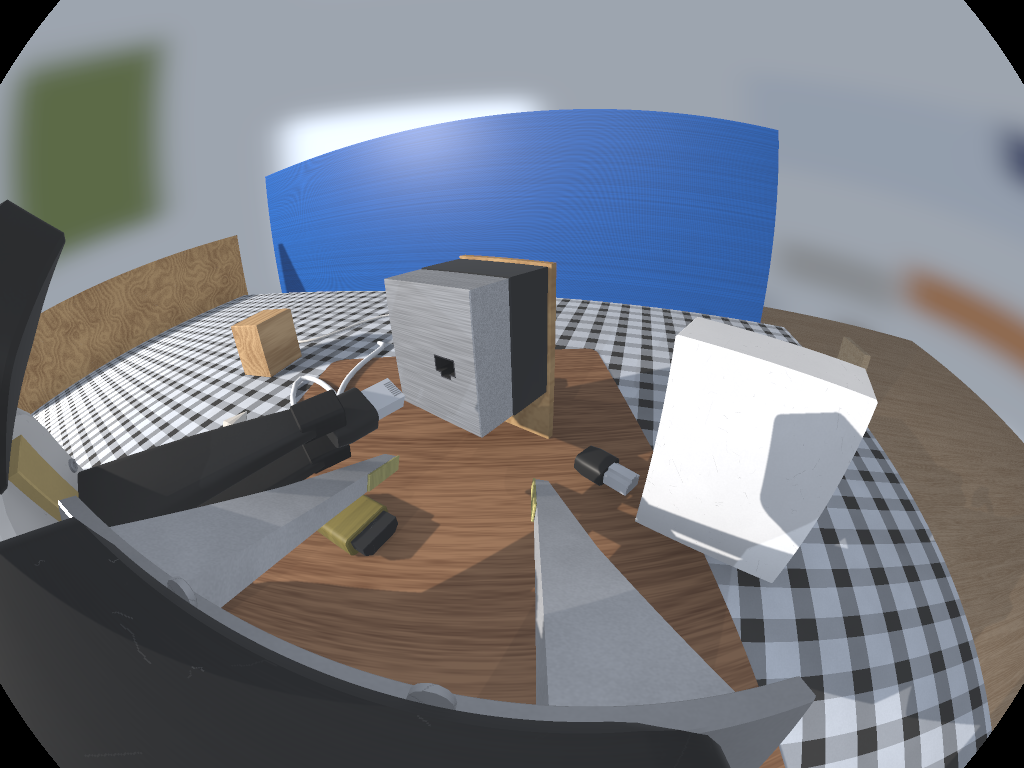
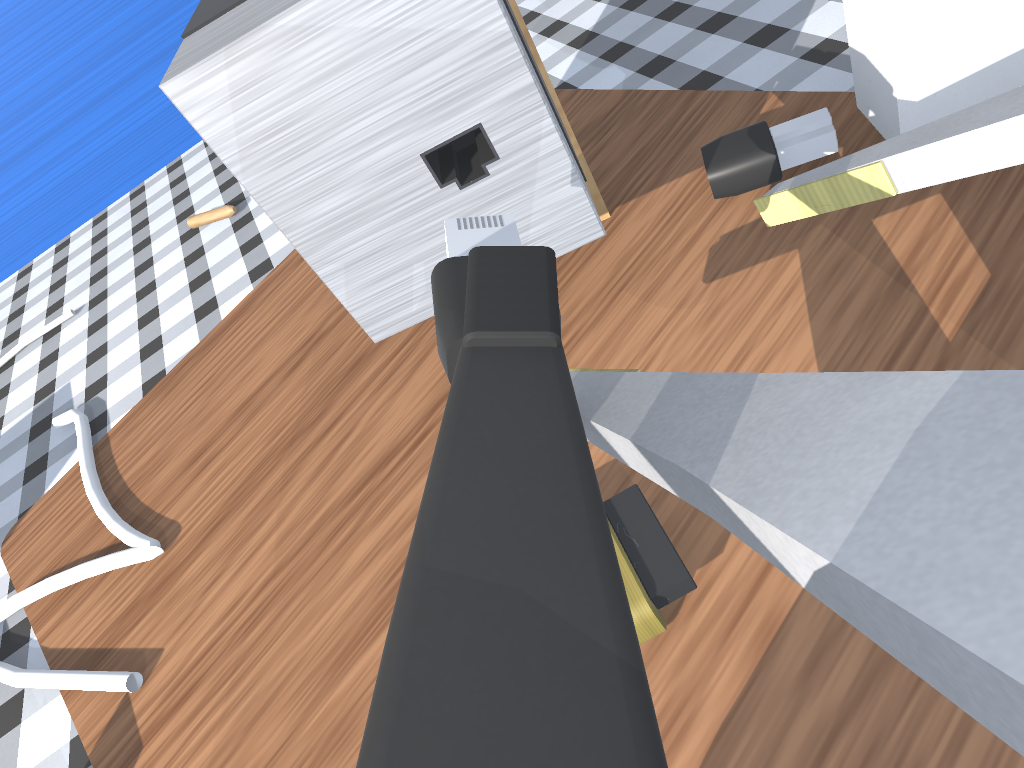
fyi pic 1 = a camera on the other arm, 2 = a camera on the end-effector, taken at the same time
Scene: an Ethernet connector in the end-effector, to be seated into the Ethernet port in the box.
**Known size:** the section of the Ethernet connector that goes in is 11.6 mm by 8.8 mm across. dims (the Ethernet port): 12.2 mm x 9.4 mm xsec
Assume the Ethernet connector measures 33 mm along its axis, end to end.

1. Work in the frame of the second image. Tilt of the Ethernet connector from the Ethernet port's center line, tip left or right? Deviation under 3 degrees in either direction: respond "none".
none

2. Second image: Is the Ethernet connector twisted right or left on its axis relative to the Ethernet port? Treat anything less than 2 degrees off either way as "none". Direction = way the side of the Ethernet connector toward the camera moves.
Right

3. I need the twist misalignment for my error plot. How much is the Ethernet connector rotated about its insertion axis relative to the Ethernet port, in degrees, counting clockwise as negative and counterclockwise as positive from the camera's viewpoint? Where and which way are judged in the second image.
-25.2°

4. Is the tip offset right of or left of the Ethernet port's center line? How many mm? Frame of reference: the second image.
Right, 1.1 mm

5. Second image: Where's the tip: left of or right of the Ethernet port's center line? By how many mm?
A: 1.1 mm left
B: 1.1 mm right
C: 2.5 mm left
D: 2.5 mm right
B

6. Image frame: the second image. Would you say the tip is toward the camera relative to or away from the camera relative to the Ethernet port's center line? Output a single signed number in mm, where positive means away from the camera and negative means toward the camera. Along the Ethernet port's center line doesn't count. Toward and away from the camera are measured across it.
-0.4
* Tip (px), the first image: (395, 392)
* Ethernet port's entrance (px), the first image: (444, 365)
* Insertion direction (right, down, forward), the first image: [0.61, -0.39, 0.69]
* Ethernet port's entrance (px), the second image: (460, 156)
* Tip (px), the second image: (479, 232)
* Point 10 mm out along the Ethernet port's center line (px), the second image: (464, 181)
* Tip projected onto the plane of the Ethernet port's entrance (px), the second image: (465, 154)
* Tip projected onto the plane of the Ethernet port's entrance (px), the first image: (446, 366)

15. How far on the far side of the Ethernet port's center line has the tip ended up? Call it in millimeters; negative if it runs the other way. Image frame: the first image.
-0.9
